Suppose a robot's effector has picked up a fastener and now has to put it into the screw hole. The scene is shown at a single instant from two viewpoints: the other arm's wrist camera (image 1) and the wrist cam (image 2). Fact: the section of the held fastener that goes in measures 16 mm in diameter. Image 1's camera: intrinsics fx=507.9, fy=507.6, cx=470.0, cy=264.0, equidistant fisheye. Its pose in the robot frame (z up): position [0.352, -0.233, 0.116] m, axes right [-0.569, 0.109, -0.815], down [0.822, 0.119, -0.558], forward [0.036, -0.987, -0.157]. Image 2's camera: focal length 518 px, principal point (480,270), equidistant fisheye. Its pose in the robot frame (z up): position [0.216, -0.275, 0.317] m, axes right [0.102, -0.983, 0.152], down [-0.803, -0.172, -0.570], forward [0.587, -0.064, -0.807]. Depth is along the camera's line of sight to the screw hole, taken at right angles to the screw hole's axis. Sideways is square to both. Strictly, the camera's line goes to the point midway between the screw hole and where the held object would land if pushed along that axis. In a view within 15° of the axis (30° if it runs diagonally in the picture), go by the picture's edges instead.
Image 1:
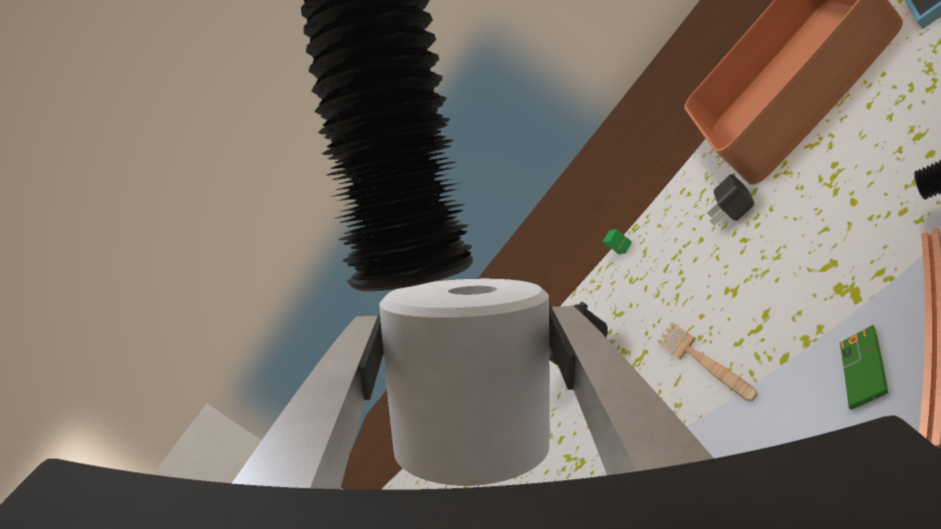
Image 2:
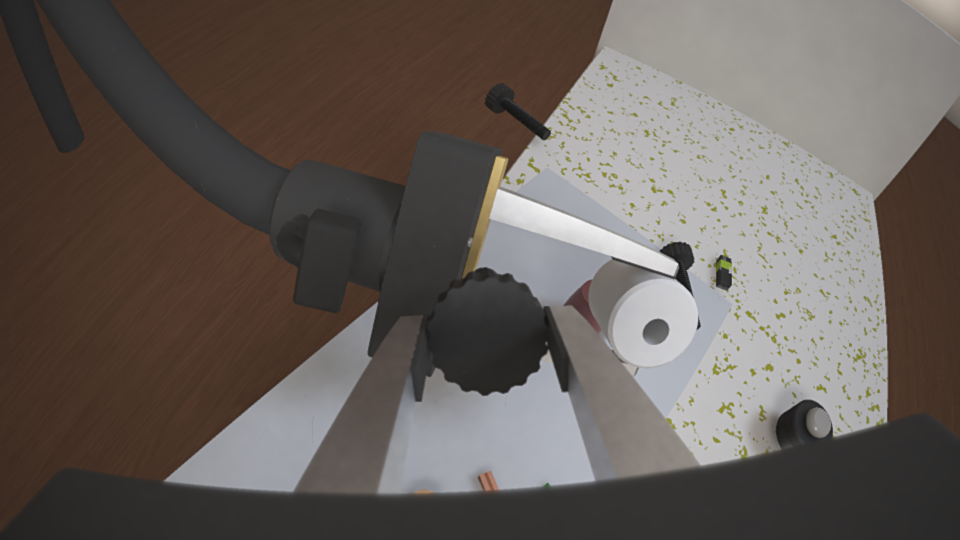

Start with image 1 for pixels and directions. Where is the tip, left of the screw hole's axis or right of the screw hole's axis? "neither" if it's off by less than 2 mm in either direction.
Left
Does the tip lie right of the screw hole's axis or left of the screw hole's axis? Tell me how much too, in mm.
11 mm left
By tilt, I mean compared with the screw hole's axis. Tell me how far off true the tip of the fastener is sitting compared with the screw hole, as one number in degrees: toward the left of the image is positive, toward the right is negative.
-7°
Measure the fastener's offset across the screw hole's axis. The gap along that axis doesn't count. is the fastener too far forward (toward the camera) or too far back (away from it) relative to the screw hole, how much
too far forward, 105 mm
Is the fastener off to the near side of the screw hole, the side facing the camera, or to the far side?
near
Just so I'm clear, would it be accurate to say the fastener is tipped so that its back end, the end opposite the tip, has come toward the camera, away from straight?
Yes
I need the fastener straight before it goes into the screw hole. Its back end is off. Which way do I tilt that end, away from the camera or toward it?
Away from the camera.
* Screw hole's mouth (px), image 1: (472,290)
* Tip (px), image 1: (411,275)
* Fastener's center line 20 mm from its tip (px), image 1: (382,112)
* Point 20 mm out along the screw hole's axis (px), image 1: (469,229)
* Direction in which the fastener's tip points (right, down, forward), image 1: [0.17, 0.97, 0.17]
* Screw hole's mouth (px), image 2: (656,332)
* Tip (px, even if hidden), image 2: (484,282)
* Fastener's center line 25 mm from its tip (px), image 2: (485,293)
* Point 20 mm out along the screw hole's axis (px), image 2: (667,346)
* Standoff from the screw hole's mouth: 21 mm
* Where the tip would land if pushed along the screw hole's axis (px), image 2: (483,270)
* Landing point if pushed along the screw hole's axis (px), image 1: (423,431)
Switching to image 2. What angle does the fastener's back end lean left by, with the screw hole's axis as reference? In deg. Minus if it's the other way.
-3
